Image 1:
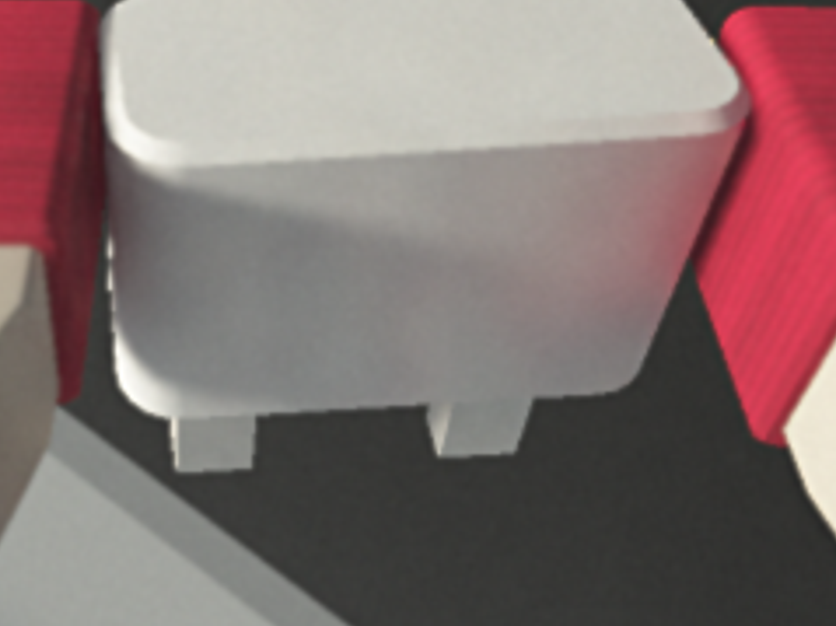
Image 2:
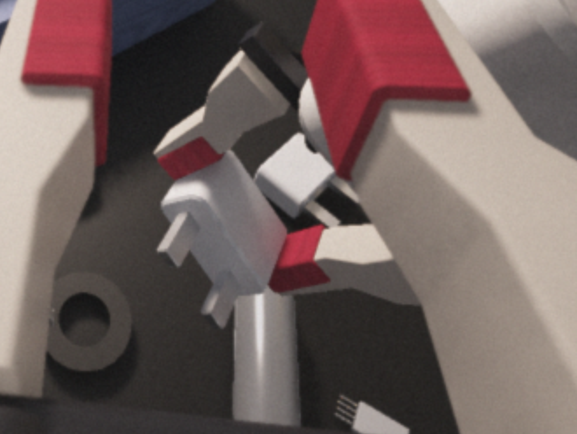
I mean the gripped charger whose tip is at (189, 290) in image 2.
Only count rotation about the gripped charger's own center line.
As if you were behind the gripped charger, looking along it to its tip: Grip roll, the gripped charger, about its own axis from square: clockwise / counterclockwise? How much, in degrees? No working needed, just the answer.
Counterclockwise, 8.6 degrees

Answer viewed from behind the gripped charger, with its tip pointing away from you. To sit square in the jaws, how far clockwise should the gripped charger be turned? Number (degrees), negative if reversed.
+8.6
